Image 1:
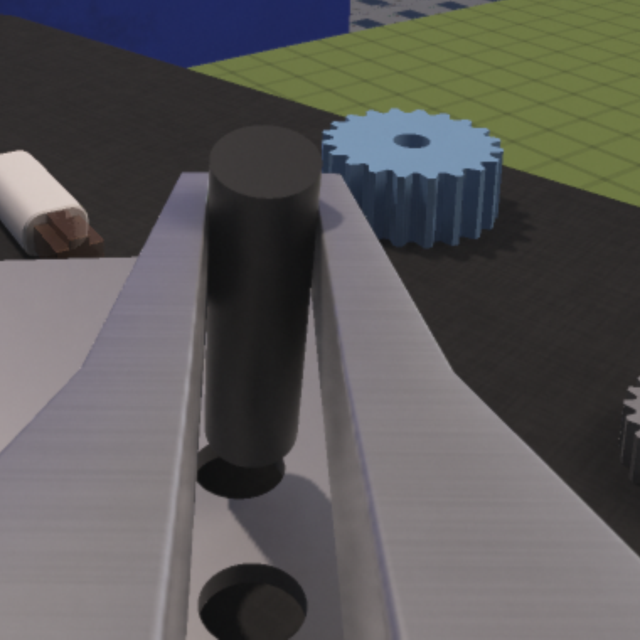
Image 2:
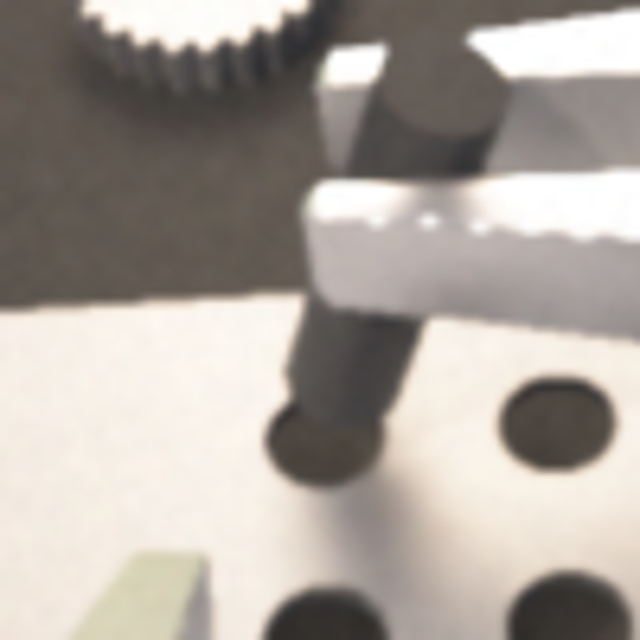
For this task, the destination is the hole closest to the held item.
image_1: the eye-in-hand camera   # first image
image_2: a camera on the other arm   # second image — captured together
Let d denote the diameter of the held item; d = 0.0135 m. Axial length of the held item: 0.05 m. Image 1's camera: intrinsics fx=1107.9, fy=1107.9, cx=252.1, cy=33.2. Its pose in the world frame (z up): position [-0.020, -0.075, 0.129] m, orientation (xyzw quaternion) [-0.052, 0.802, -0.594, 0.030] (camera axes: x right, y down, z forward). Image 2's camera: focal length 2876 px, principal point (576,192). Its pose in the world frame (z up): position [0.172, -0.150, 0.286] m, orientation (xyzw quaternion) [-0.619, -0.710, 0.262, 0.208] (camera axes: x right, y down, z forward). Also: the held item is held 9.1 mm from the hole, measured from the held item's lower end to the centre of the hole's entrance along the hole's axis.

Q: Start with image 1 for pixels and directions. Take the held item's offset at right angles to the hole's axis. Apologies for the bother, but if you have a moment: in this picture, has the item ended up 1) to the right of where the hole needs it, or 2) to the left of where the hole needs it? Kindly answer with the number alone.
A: 1

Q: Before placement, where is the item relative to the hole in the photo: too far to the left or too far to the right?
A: It's too far to the right.

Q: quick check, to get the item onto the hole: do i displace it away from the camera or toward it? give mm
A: away from the camera, 3 mm

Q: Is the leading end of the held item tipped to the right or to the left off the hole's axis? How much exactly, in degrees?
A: 1 deg left

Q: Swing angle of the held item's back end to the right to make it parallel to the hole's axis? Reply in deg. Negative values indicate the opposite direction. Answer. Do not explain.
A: -1

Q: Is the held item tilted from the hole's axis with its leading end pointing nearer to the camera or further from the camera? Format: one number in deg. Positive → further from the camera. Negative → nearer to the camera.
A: 16

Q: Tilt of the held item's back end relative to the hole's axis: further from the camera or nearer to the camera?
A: Nearer
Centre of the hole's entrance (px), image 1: (238,466)
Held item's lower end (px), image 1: (251,426)
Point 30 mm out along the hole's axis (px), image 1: (240,287)
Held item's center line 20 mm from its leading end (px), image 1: (256,331)
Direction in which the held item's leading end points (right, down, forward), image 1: [-0.04, 0.83, 0.55]
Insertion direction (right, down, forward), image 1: [-0.01, 0.96, 0.29]
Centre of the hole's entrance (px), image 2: (325,437)
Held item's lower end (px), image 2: (343,377)
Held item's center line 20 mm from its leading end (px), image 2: (380,268)
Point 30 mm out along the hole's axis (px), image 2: (297,274)
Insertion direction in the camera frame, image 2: [0.03, 0.63, 0.78]
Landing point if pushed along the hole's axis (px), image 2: (350,424)
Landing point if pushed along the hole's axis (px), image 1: (250,479)
